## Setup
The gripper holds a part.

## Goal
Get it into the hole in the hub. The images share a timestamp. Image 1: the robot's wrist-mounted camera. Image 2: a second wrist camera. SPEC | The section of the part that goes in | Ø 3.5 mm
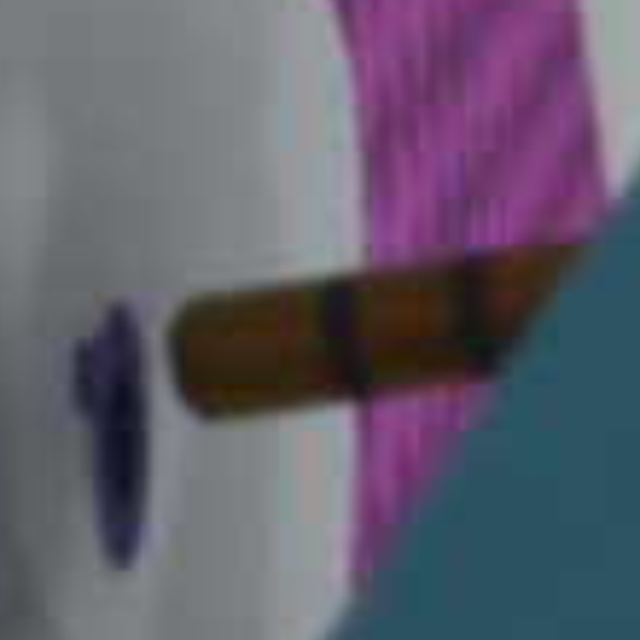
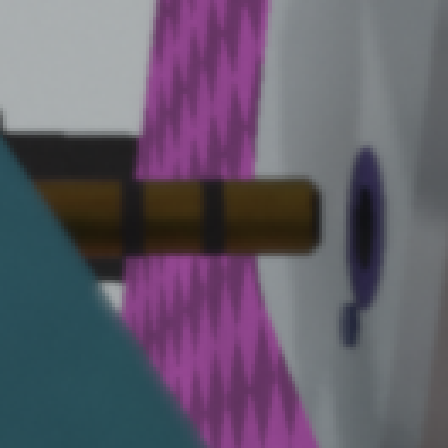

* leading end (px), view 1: [181, 364]
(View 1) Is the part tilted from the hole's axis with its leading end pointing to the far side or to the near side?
far side
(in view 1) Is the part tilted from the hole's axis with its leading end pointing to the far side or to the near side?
far side
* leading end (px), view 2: [320, 216]
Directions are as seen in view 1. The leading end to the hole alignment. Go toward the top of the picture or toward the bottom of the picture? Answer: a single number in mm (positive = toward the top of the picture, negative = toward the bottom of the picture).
-2
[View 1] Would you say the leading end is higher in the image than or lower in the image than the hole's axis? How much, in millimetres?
2 mm higher
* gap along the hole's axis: 2 mm
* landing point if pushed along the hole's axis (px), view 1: [123, 365]
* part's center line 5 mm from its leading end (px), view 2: [205, 217]
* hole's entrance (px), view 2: [365, 228]
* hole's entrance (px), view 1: [120, 436]
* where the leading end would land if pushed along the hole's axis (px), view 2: [355, 217]
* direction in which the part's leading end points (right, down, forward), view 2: [0.99, -0.02, -0.15]
